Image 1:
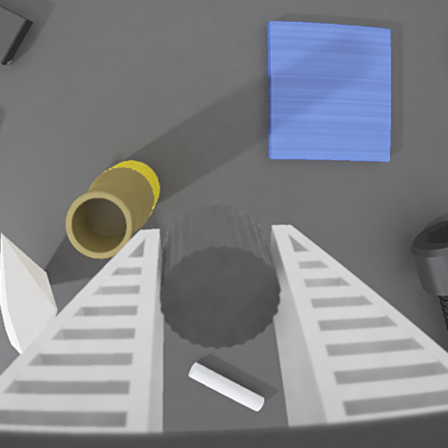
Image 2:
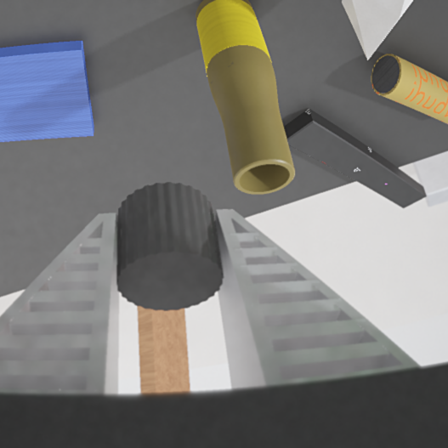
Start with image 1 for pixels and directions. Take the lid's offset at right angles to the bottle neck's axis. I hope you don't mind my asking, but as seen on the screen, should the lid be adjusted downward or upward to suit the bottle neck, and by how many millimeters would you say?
Upward, 3.3 mm
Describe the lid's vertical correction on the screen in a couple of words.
Move it up
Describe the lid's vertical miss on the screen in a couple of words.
Too far down
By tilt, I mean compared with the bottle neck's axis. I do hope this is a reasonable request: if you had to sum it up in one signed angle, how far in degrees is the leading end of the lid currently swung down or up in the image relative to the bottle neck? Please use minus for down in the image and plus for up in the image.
+13°
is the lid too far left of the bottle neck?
no
